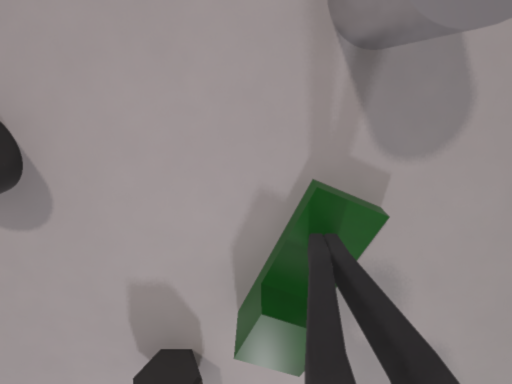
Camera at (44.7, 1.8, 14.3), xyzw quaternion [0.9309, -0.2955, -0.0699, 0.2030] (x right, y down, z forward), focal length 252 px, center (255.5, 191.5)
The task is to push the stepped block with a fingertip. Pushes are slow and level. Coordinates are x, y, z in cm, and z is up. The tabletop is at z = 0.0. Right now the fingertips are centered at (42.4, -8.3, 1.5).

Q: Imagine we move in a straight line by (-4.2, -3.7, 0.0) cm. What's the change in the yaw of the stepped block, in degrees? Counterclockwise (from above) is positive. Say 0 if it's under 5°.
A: 0

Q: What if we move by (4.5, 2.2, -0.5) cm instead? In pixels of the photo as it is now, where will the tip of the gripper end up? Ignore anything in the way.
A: (371, 174)
